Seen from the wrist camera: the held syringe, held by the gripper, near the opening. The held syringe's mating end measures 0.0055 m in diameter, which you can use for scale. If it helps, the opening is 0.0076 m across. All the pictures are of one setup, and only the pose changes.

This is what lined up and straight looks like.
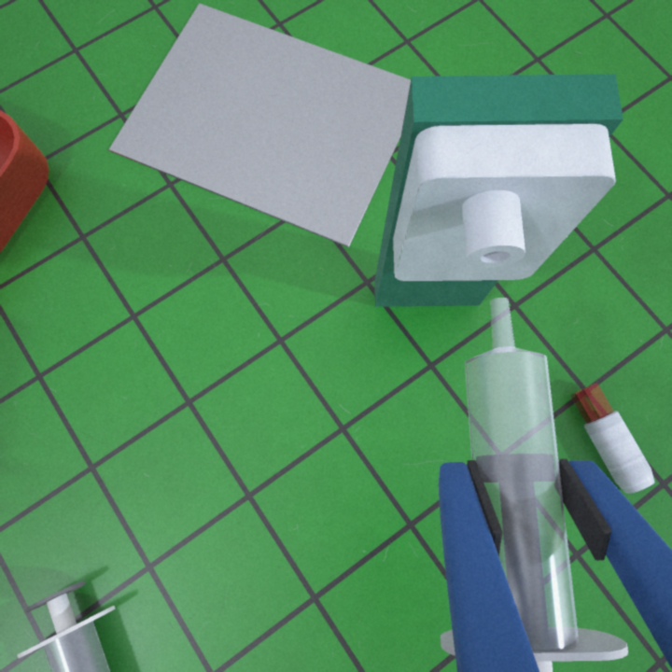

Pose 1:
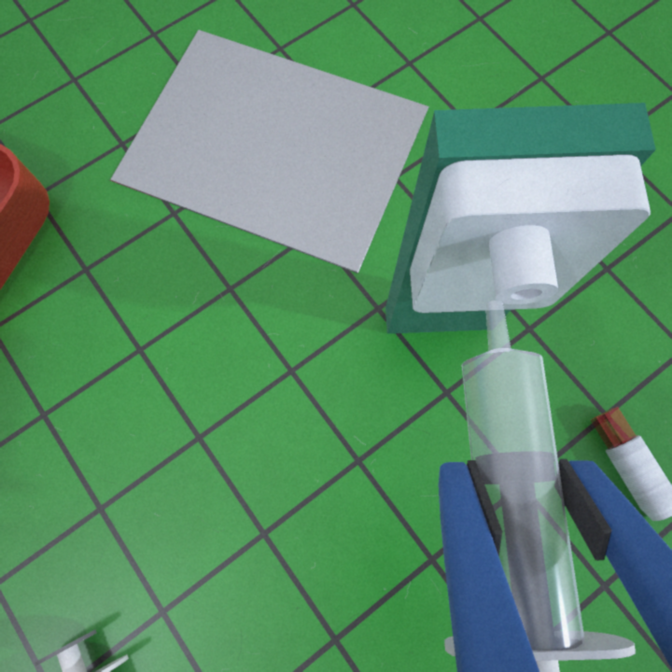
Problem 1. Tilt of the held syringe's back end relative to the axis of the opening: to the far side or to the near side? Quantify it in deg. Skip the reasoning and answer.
near side, 2°
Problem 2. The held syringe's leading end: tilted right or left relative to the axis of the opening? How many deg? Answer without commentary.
0°
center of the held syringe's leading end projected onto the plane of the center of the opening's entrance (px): (493, 302)
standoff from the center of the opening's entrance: 0 mm

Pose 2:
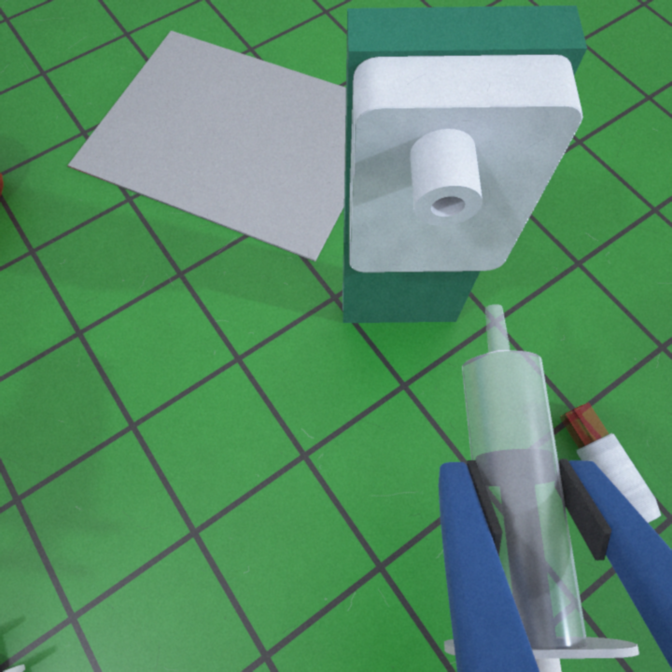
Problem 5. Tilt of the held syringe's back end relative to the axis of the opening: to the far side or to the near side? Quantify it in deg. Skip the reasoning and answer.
0°
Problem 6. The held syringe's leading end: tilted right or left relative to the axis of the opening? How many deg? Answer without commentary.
0°
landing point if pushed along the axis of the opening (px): (488, 271)
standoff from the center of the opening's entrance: 11 mm

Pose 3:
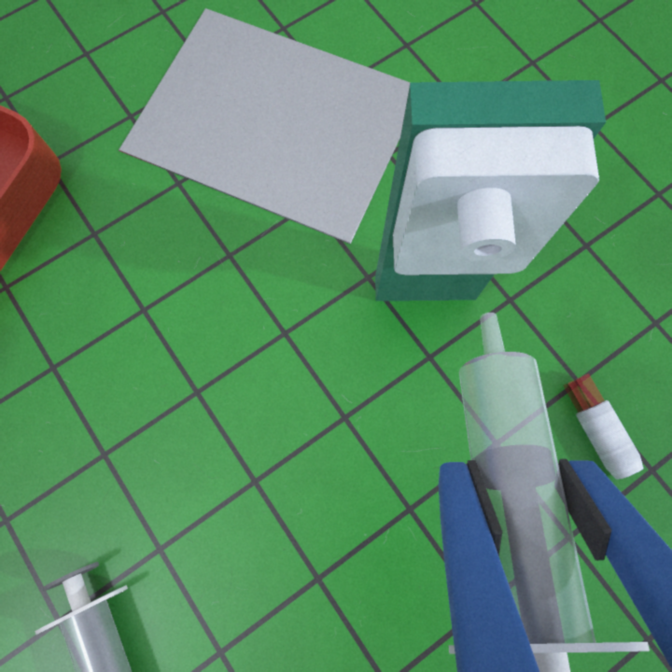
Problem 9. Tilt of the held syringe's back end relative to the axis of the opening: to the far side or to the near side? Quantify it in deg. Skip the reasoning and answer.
near side, 13°
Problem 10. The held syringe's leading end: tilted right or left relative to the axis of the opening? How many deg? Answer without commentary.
left, 4°
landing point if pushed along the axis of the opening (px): (482, 250)
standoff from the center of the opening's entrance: 20 mm

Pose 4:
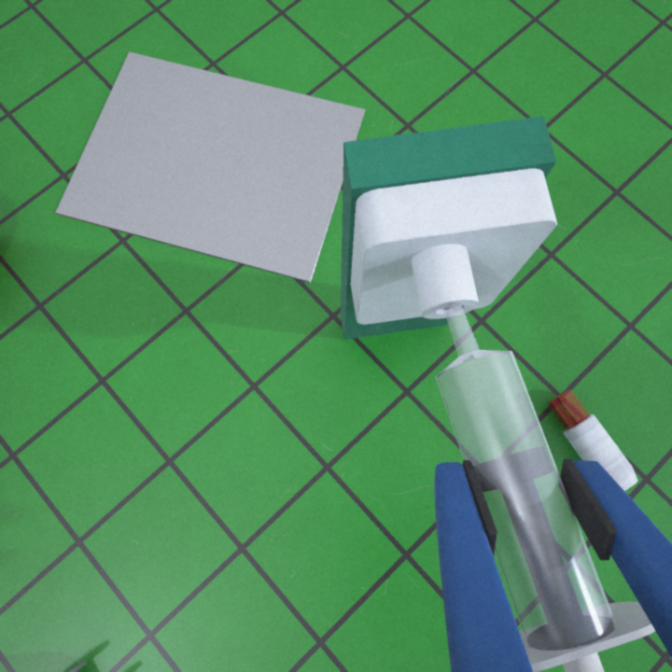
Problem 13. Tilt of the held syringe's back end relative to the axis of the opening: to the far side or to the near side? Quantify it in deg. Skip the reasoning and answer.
far side, 2°
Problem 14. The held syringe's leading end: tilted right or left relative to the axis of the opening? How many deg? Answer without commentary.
left, 8°
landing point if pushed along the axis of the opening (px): (451, 304)
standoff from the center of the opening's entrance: 0 mm

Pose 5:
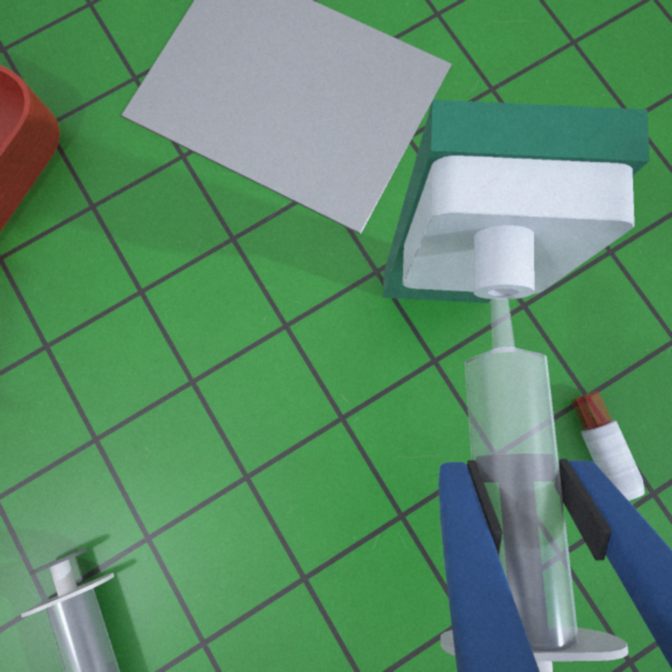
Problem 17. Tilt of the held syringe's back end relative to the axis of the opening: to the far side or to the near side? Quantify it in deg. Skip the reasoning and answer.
near side, 4°
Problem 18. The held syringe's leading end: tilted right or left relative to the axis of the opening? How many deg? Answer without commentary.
left, 5°
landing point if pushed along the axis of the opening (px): (499, 291)
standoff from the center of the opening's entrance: 2 mm

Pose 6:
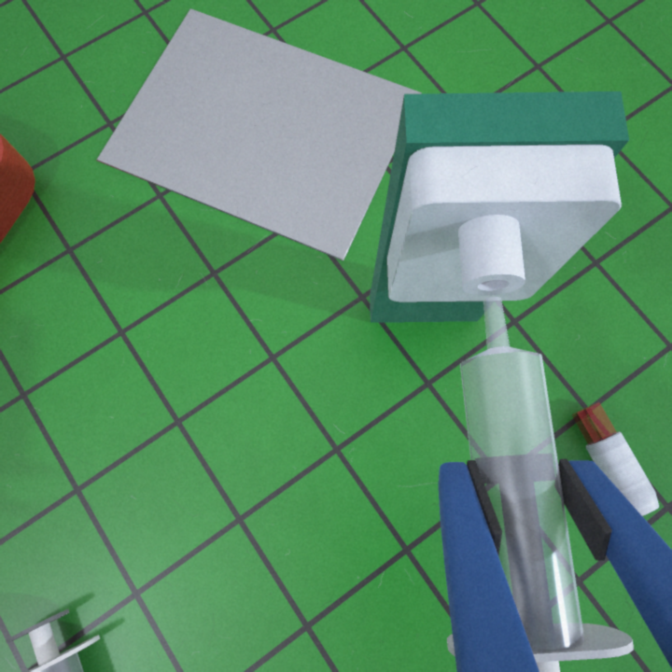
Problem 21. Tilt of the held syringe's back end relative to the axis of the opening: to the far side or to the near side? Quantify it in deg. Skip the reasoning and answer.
far side, 2°
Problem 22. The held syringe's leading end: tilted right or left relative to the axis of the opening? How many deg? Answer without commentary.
left, 2°
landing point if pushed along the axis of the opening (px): (491, 292)
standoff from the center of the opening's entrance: 2 mm
